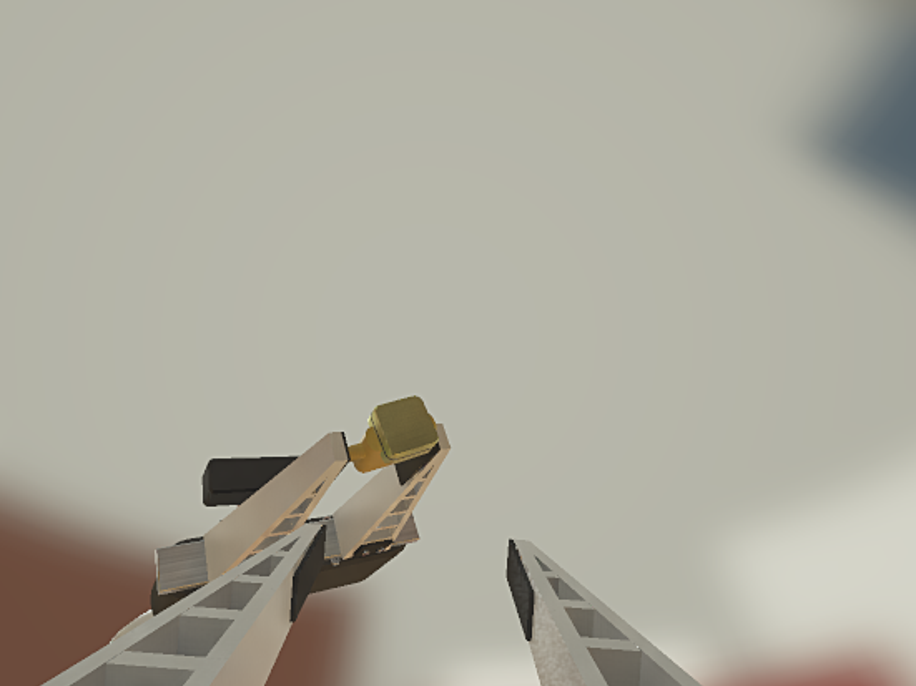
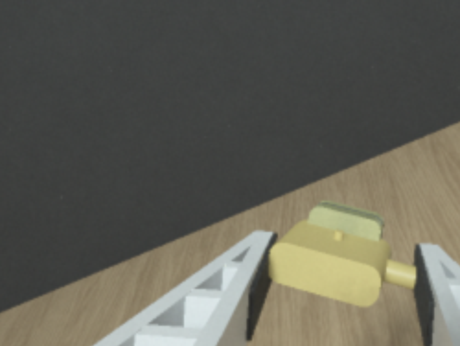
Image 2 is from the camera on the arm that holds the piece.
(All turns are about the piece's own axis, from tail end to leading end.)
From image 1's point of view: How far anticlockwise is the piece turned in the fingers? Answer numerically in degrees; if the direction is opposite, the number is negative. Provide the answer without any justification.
8

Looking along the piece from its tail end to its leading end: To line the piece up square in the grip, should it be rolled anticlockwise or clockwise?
Anticlockwise

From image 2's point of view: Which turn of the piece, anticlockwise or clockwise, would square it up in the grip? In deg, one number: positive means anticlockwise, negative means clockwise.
8

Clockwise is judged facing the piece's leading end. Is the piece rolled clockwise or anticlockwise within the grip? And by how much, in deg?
8° anticlockwise
